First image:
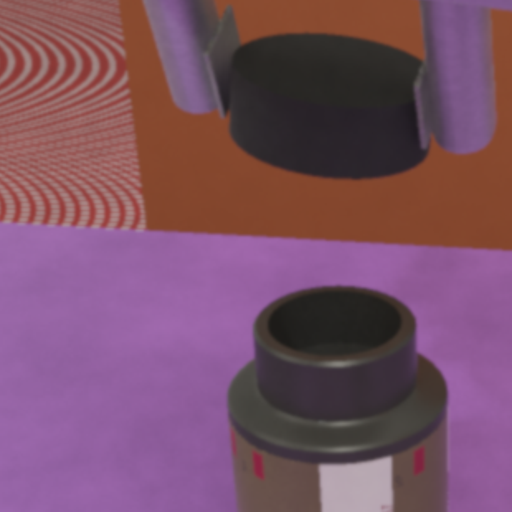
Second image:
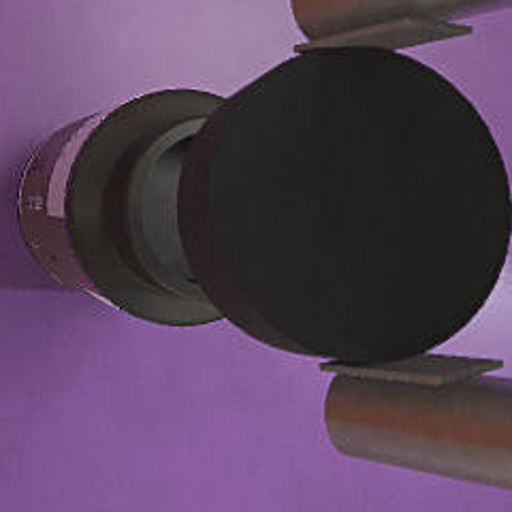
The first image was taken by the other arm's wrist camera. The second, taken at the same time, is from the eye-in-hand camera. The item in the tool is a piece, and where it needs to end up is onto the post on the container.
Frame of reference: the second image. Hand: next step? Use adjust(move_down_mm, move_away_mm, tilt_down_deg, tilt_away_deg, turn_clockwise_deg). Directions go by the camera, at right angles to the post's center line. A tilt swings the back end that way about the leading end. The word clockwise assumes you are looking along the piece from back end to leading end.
adjust(0.1, 1.4, 6, 3, 0)
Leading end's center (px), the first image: (330, 138)
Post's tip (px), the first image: (334, 322)
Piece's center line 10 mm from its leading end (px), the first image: (334, 88)
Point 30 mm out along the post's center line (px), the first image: (328, 187)
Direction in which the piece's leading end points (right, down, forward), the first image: [-0.13, 0.82, 0.56]
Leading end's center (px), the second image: (314, 210)
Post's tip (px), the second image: (215, 208)
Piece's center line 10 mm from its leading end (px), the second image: (348, 203)
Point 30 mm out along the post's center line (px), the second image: (291, 210)
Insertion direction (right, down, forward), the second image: [-0.18, 0.03, 0.98]
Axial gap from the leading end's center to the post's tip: 40 mm
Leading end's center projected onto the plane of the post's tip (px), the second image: (208, 207)
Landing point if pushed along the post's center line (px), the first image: (337, 319)
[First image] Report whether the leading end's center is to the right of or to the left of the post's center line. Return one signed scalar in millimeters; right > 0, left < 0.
1
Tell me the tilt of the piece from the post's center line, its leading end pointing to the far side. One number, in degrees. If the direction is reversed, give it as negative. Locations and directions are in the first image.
0
